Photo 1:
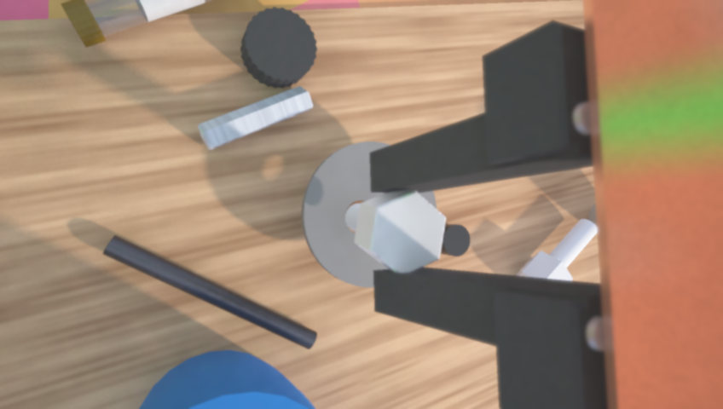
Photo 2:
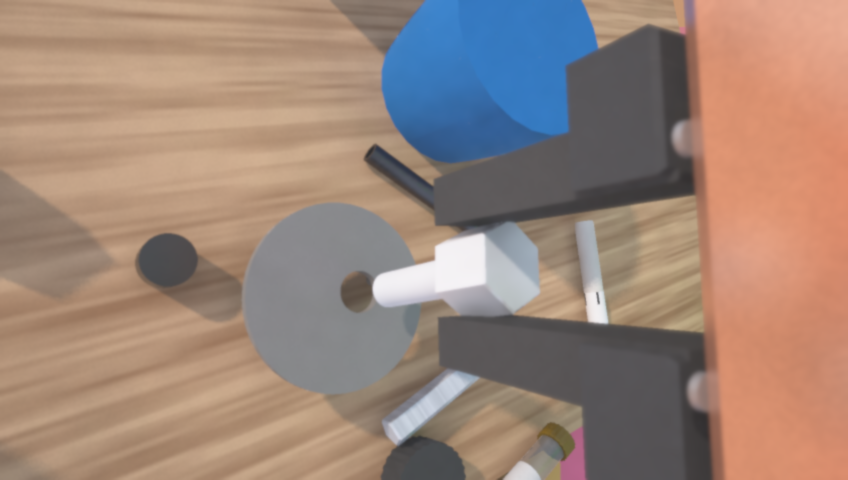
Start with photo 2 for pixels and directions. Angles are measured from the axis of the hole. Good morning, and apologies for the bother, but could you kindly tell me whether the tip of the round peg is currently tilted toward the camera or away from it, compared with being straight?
Toward
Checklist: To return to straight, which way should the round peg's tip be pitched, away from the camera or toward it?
The tip should be pitched 7° away from the camera.
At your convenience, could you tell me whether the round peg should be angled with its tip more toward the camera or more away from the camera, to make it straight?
Away
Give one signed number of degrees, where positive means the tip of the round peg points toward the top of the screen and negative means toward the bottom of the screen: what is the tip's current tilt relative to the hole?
-4
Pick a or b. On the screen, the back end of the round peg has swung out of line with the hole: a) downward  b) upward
b
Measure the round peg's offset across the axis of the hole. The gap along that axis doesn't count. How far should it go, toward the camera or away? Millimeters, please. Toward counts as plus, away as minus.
+5 mm
